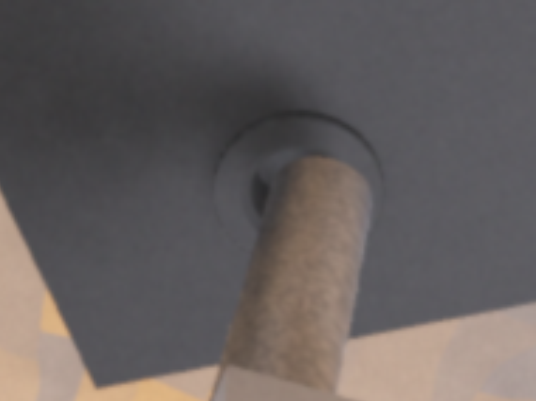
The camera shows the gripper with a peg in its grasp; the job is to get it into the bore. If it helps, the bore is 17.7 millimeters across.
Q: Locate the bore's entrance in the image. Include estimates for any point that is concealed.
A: [297, 196]
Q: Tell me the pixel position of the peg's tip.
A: [322, 189]
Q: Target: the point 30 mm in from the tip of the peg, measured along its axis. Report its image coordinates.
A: [287, 338]
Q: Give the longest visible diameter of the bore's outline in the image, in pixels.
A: 97 px
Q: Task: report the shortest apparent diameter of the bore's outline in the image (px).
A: 85 px
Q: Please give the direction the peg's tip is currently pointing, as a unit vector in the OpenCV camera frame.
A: [0.21, -0.74, 0.63]
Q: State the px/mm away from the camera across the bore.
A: 4.9
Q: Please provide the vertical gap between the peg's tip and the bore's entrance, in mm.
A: 15.7 mm
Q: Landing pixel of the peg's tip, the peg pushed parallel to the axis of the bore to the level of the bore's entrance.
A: [322, 148]
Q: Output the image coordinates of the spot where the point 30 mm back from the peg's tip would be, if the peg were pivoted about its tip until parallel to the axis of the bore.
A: [323, 293]
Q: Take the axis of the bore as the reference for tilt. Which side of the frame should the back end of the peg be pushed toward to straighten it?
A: Right
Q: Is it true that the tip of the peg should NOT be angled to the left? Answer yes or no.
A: no
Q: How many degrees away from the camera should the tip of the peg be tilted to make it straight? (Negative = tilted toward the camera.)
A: 18°
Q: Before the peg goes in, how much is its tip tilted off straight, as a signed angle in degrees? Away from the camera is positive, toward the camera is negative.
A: -18°
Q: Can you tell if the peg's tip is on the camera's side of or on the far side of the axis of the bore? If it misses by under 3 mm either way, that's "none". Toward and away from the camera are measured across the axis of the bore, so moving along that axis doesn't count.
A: camera's side
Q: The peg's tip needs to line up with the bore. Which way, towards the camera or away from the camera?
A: away
